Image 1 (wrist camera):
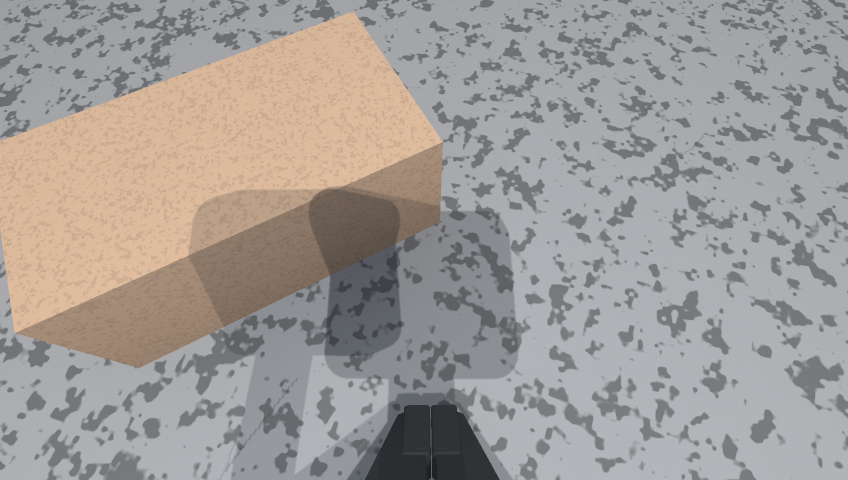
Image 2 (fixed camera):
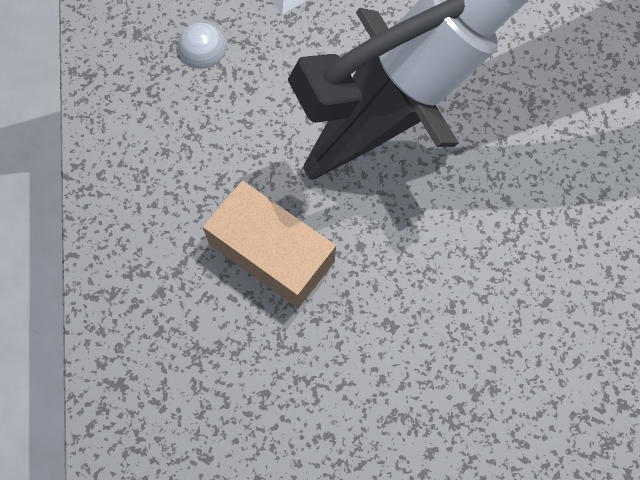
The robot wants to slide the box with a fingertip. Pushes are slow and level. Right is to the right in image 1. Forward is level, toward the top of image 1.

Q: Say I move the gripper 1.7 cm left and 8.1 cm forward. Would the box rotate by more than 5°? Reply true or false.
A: true

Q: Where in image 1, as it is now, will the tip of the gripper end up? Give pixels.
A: (374, 145)

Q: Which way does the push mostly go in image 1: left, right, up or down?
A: up
